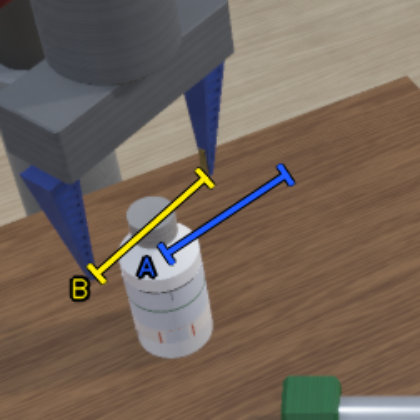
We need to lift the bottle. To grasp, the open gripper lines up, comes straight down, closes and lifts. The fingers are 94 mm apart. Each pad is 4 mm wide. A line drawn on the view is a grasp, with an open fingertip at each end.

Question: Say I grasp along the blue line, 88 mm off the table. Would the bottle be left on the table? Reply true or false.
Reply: true
